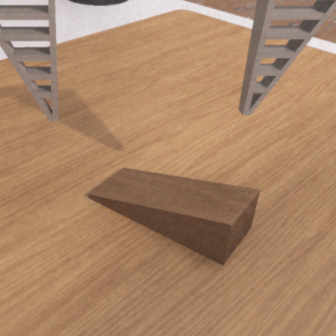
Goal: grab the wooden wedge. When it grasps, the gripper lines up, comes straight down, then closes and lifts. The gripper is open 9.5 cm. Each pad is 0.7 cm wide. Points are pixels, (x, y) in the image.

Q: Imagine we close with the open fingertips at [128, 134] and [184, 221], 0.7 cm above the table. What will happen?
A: A finger hits the wooden wedge on the way in.
